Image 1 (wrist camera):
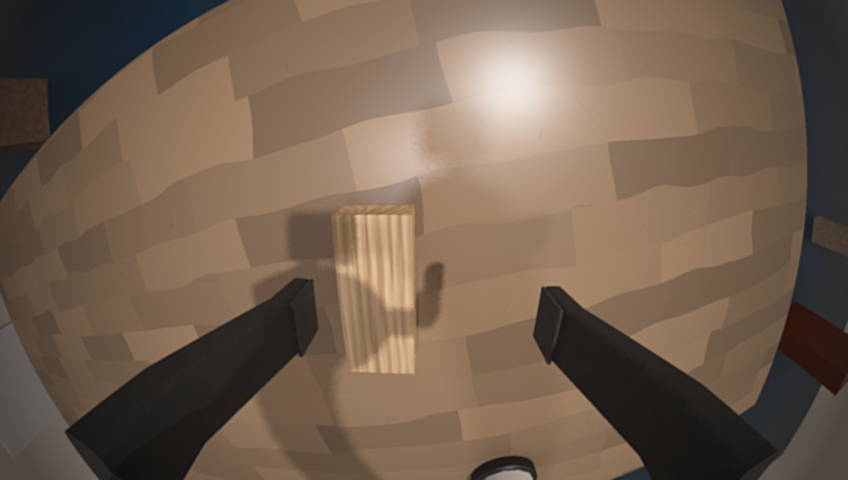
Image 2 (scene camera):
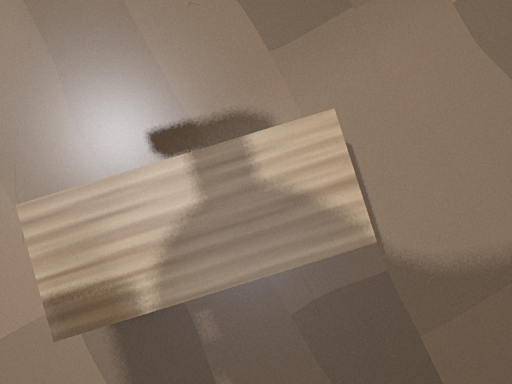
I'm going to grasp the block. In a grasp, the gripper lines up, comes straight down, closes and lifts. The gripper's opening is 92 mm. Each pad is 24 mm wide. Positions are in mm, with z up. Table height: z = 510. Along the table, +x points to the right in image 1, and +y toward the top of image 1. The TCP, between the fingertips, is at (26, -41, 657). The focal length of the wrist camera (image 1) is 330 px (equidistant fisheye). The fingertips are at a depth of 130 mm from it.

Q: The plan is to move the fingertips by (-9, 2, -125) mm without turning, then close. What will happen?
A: A finger hits the block on the way in.

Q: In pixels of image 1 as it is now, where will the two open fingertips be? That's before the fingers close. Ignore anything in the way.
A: (356, 228) and (476, 232)

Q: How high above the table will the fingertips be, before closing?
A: 22 mm

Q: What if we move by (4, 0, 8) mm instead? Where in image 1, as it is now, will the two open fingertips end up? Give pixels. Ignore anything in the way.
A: (320, 314) and (552, 319)

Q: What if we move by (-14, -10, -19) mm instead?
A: (304, 303) and (494, 311)

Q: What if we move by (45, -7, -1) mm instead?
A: (424, 322) and (620, 318)

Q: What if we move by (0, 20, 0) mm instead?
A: (310, 260) and (542, 267)
